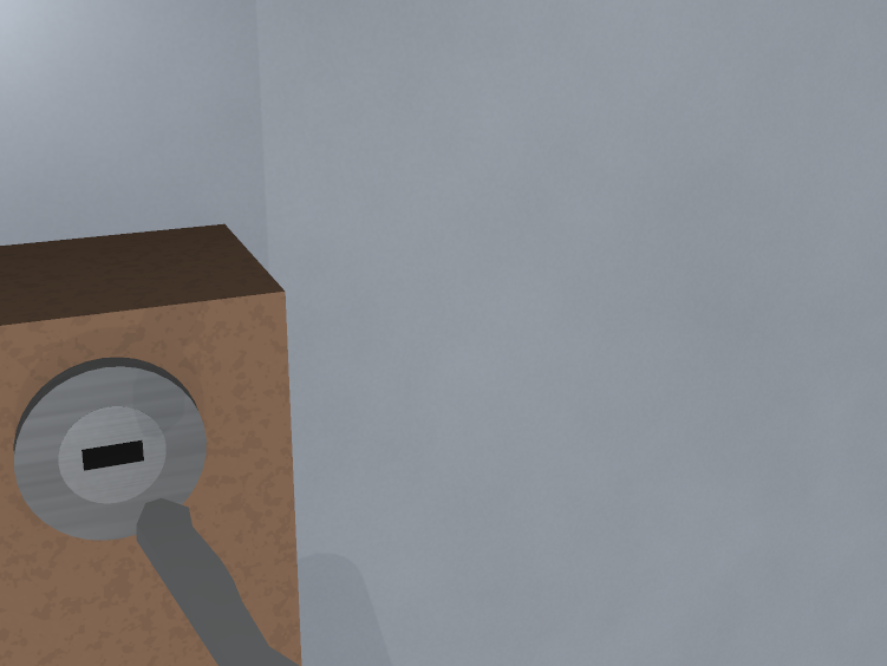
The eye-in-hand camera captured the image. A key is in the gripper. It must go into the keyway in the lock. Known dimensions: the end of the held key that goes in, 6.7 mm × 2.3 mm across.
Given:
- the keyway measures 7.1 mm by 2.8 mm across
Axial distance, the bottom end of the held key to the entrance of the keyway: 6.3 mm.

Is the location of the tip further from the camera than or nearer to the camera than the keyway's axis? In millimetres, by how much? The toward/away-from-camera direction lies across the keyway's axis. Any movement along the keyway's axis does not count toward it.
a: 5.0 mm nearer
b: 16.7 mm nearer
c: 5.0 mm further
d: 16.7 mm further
c
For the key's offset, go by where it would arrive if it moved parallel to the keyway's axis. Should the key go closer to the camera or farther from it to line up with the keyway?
Closer
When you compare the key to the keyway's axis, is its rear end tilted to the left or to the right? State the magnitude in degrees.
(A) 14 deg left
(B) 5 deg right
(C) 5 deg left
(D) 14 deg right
D
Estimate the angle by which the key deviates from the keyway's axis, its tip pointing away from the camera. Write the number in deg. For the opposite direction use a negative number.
-13
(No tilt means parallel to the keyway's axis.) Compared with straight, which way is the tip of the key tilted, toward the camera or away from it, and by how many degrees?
Toward the camera, 13°
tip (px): (153,508)
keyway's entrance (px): (113,455)
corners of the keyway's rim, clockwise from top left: (81,449), (142,439), (144,460), (83,470)
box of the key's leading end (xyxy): [145, 497, 161, 519]
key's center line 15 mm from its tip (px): (210,589)
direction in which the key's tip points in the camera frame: [-0.56, -0.37, 0.74]
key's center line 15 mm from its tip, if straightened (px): (172,578)
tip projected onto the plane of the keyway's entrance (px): (147,483)
